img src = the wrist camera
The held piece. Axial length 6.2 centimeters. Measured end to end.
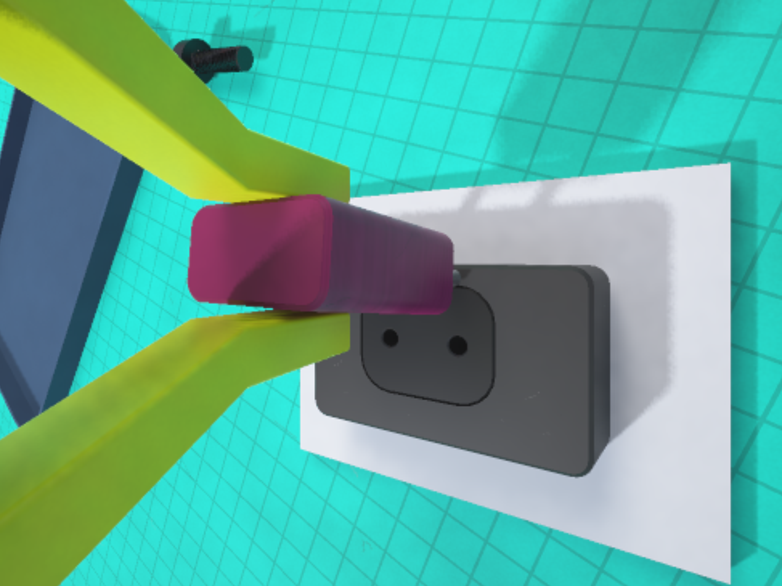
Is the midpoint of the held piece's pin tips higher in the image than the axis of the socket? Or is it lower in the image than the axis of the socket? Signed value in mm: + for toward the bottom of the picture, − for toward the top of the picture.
-16.6
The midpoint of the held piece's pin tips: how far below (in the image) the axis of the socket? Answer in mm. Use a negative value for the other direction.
-16.6
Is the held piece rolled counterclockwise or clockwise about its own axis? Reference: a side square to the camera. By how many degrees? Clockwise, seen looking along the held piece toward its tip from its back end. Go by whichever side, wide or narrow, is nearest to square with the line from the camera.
Counterclockwise, 6°
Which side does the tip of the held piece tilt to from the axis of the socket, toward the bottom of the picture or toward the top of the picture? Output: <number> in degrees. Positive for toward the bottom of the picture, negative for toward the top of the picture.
5
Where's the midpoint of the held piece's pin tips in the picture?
(417, 277)
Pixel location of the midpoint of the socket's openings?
(421, 341)
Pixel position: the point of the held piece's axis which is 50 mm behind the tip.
(293, 259)
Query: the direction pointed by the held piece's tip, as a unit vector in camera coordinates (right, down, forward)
[0.65, 0.09, 0.75]
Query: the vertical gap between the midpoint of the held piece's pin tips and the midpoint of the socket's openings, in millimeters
1.5 mm
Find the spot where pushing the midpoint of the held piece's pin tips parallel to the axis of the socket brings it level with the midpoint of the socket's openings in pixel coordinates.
(420, 276)
